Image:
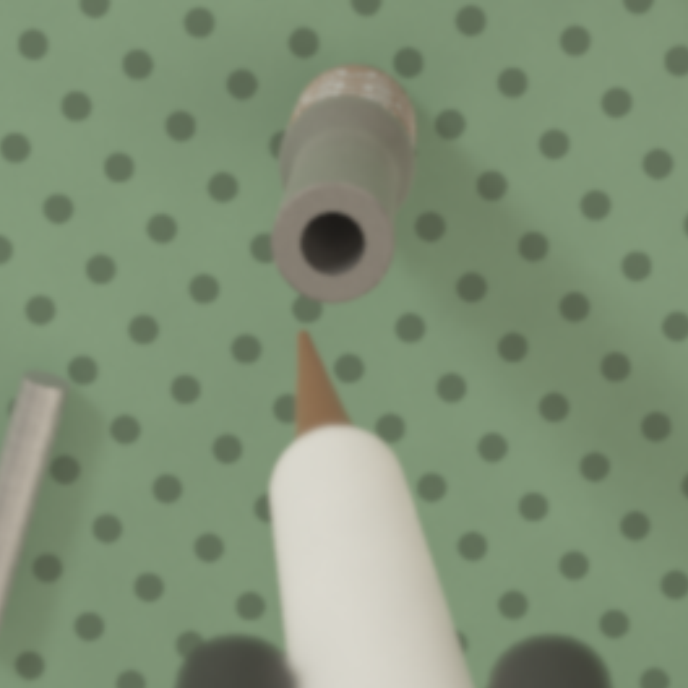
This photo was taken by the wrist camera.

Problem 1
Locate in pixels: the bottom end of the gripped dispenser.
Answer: [303, 336]

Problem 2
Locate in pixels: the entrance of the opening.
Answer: [332, 243]

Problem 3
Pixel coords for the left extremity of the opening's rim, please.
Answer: [299, 243]

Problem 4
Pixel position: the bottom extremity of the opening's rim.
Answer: [332, 275]

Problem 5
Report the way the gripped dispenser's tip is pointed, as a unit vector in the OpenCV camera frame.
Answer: [-0.10, -0.10, 0.99]

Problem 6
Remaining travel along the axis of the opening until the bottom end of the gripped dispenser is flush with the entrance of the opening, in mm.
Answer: Can't tell exactly from nearly end-on: probably 30 to 53 mm. A look from the side would help.

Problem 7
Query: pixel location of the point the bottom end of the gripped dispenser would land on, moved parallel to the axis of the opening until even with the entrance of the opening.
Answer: [325, 230]

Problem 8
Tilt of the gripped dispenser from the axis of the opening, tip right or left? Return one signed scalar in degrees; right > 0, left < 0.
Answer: -6

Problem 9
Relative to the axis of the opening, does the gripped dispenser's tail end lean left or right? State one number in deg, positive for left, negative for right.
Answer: -6

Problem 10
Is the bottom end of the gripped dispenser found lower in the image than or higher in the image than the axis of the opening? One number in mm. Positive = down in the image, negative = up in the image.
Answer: -1.4

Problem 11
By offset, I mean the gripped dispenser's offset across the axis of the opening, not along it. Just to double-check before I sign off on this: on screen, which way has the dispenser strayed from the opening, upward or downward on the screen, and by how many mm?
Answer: Upward, 1.4 mm

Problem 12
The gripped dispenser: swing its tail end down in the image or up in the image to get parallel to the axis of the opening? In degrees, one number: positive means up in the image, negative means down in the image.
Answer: 0
